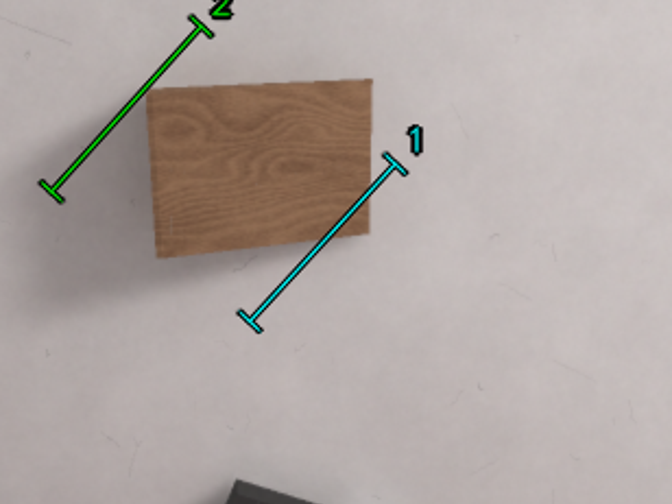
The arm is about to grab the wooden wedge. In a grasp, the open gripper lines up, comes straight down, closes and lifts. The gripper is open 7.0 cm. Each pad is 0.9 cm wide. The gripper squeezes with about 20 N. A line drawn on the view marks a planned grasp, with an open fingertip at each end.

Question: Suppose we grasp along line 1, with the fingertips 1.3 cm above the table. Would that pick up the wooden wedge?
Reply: No
